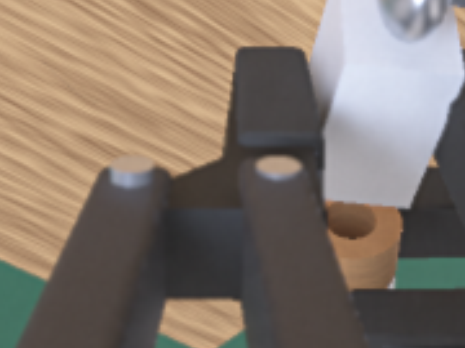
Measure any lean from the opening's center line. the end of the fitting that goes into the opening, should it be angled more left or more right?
right

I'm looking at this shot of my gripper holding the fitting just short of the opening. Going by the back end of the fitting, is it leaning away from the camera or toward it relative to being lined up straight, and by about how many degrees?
Toward the camera, 7°

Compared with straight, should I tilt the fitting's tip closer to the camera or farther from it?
Closer to the camera.

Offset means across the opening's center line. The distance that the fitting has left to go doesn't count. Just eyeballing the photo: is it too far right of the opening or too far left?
It's too far left.

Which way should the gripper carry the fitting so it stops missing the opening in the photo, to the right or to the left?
It should carry it to the right.

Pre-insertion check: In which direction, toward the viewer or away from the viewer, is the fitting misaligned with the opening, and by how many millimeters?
Toward the viewer, 2.9 mm

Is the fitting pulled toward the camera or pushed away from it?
pulled
